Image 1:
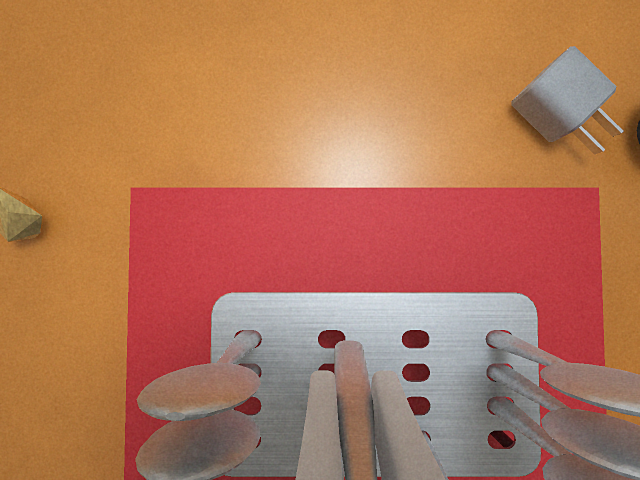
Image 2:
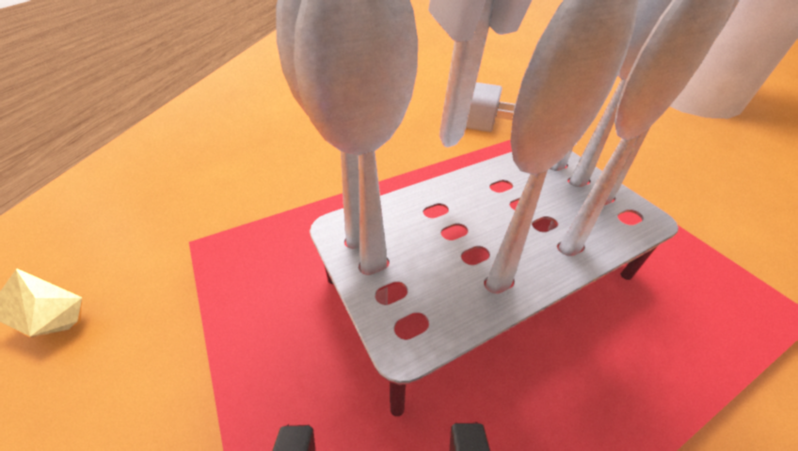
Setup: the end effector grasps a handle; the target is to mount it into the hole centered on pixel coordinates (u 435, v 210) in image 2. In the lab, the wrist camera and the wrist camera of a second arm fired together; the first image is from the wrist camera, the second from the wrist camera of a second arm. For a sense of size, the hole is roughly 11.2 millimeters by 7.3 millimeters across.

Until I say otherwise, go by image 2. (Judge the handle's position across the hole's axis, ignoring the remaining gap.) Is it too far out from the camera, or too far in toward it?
Too far out from the camera, 5 mm.

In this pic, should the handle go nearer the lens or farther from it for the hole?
Nearer

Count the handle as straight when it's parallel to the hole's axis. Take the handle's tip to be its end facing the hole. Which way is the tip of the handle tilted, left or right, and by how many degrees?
Left, 3 degrees

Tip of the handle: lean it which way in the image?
Right

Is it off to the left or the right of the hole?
right

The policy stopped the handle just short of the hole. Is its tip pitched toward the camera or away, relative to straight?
Its tip is pitched away from the camera.
